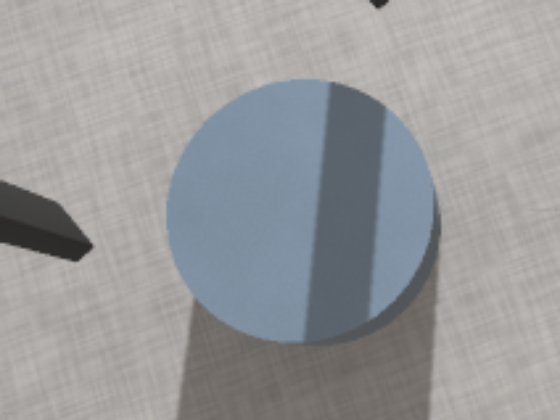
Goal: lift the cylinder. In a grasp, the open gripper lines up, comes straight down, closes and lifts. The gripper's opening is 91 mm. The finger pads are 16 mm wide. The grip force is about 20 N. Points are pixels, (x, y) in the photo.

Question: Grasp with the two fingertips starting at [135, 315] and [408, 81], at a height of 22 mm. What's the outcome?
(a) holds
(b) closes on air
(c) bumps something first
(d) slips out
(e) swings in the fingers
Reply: a
